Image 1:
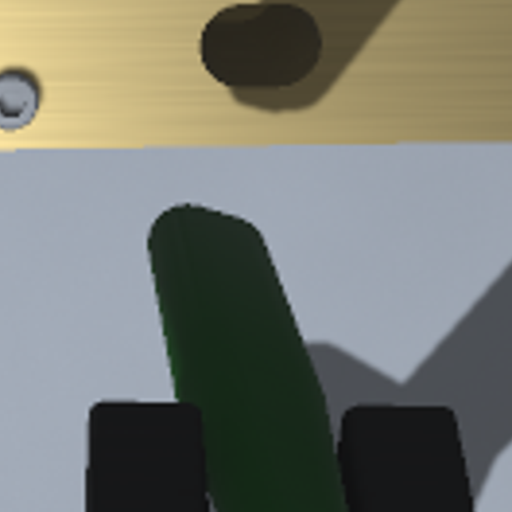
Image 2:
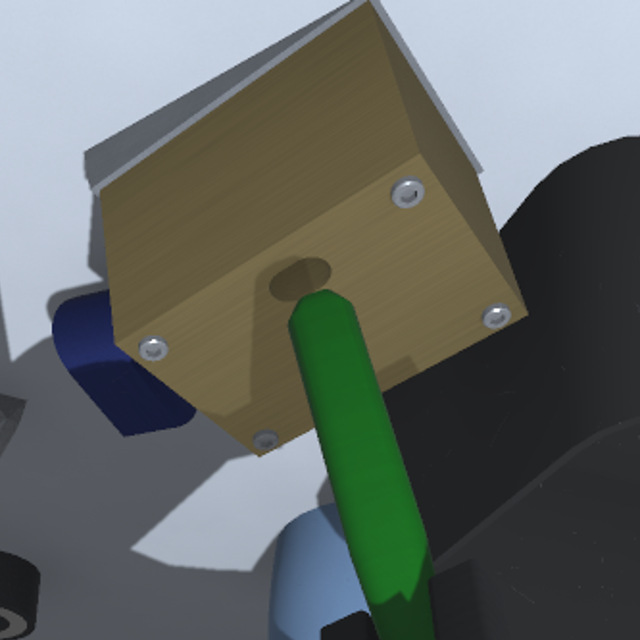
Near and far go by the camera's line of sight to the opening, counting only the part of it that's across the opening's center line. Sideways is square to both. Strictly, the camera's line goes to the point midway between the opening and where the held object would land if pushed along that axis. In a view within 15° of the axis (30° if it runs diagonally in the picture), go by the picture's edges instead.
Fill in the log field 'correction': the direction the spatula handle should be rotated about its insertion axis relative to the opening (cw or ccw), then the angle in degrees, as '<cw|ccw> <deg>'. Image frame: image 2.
ccw 17

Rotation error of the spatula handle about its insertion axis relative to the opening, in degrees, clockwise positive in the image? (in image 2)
+17

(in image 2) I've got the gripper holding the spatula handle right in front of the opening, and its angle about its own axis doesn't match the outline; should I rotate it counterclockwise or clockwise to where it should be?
Rotate it 17° counterclockwise.

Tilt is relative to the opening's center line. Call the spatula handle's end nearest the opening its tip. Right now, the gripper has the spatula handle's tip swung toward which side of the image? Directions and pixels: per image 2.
Left

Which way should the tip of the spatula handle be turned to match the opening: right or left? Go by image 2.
Right

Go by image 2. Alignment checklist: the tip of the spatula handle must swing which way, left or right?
right

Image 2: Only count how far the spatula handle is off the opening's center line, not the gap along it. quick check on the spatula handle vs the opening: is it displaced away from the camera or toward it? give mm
toward the camera, 16.4 mm
